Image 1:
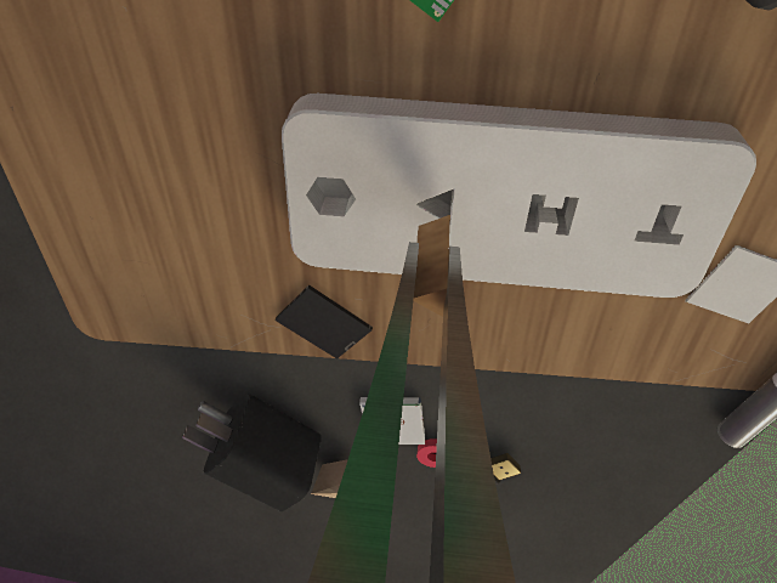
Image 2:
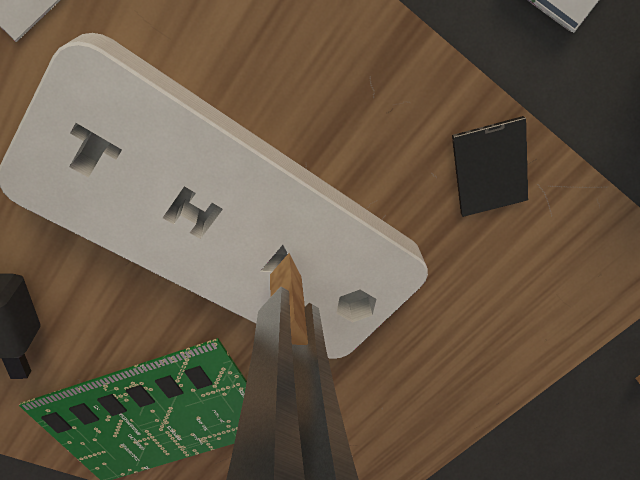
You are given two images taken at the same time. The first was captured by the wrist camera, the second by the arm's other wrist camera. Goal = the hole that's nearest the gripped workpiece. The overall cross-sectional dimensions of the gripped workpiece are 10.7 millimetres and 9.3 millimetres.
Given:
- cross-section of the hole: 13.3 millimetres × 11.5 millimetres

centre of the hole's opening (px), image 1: (439, 206)
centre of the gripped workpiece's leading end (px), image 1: (438, 227)
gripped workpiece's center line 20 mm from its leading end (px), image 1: (435, 269)
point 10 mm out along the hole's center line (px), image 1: (438, 224)
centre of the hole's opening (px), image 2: (280, 263)
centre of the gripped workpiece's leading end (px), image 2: (286, 268)
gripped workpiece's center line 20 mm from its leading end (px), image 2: (289, 305)
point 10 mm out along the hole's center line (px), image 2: (280, 280)
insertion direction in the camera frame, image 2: [-0.08, -0.54, 0.84]
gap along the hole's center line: 0.0068 m
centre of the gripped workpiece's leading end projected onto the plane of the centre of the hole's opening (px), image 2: (286, 256)
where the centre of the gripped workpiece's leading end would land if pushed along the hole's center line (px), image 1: (439, 215)
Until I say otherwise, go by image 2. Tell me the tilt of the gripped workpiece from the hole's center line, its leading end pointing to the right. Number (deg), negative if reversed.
-1
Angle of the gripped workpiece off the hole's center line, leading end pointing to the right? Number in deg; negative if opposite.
-1
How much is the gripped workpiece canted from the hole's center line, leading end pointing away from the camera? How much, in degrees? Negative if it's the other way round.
+2
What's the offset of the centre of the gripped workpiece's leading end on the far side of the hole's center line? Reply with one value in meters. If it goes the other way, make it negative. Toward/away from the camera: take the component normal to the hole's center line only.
-0.0029
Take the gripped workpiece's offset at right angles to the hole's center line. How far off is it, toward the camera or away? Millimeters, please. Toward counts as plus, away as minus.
+2.9 mm
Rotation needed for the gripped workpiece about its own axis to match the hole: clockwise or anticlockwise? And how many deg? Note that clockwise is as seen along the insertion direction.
1° anticlockwise
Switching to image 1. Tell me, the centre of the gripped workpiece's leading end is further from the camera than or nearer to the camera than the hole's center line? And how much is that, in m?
0.0035 m further
